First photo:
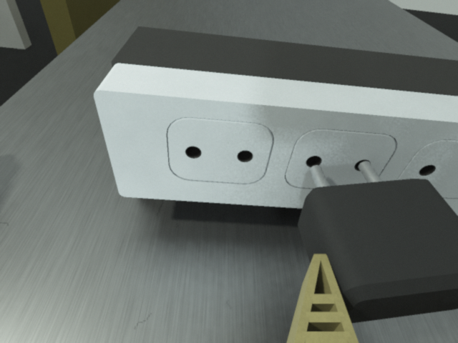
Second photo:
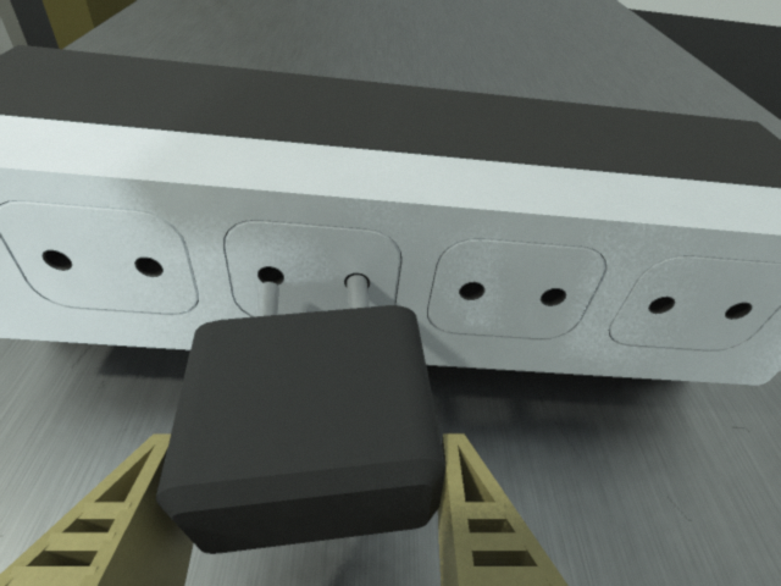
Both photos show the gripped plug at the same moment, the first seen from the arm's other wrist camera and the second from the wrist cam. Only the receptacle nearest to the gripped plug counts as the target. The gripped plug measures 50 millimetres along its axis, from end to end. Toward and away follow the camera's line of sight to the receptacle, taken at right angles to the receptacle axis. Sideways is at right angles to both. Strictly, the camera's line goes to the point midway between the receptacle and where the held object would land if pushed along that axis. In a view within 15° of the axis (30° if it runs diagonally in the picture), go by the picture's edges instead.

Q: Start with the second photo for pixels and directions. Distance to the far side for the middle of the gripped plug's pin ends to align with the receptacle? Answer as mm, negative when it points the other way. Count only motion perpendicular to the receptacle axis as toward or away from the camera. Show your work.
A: The second photo: tip at [313, 284], receptacle at [314, 279]
The first photo: tip at [339, 166], receptacle at [338, 163]
Let g be the gap along the axis, d the offset away from the second photo's camera, and s the offset to the right in the second photo
s ≈ 0.0 mm
In the second photo it looks 1.0 mm out along the axis: 0.69 g + 0.73 d = 1.0
In the first photo it looks 0.0 mm across the axis (right is positive): -0.69 d + 0.73 s = 0.0
Solving: g = 1.4 mm, d = 0.0 mm
=> 0.0
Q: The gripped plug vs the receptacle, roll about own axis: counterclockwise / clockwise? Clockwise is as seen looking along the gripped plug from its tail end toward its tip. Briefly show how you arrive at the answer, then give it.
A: Across its tip, its midline runs from [259, 288] to [366, 279]
Matched to the receptacle, that would run from [259, 284] to [366, 283]
So it's rolled about 6° counterclockwise
=> Counterclockwise
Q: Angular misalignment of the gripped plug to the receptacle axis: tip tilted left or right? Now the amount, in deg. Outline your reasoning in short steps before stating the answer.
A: Tip at [313, 284]
30 mm back along its center line: [312, 403]
If it were straight, that would be at [291, 401]
The difference has a component of 20.9 px right
At about 5.79 px/mm, that's 20.9 / 5.79 = 3.6 mm
Its tail end leans asin(3.6 / 30) = 7° that way, so its tip points left
=> Left, 7°
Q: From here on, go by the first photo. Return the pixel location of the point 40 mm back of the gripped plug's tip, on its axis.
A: [394, 268]
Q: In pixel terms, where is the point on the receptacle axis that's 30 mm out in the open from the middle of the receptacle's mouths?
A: [365, 230]
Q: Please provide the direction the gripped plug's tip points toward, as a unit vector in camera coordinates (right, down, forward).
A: [-0.12, -0.70, 0.70]
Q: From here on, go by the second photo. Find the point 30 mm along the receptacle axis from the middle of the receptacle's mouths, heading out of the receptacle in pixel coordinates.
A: [292, 394]
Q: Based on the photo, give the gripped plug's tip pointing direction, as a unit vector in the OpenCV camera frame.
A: [-0.12, -0.70, 0.70]
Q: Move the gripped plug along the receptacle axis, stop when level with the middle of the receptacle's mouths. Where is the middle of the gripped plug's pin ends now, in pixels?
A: [314, 279]
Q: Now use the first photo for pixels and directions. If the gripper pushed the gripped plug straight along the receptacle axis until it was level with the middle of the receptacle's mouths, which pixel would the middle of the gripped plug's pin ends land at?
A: [338, 163]
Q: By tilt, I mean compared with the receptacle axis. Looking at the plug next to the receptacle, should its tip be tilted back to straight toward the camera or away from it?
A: Its tip should be tilted back away from the camera.
